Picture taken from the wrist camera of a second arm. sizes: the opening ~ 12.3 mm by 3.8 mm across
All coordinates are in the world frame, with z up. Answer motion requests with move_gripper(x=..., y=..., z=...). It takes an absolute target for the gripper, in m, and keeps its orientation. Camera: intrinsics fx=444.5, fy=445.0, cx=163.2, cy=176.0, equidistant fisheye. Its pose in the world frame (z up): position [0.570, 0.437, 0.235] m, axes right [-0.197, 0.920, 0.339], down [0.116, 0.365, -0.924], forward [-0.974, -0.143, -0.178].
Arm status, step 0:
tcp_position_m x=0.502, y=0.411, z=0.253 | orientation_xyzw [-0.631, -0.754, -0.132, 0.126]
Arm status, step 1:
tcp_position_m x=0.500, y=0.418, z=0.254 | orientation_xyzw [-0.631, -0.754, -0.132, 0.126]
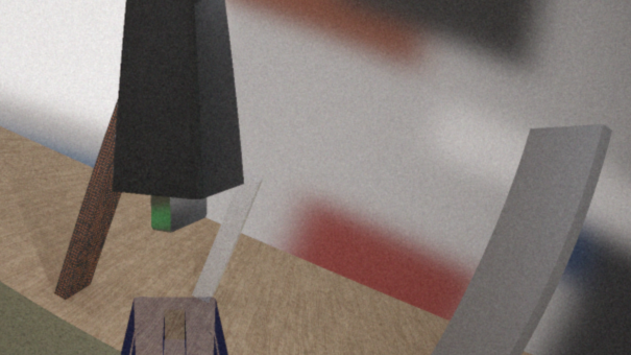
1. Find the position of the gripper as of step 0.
x=0.502, y=0.411, z=0.253
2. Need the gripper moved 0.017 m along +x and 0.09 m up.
move_gripper(x=0.517, y=0.418, z=0.344)
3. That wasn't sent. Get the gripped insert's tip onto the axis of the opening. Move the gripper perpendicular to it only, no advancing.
move_gripper(x=0.501, y=0.417, z=0.254)
